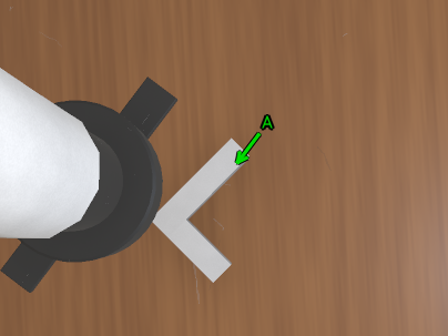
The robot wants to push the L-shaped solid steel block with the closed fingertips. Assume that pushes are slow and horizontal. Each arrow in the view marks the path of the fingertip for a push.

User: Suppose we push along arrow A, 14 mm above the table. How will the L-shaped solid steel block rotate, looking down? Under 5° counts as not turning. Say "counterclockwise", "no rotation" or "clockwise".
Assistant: no rotation
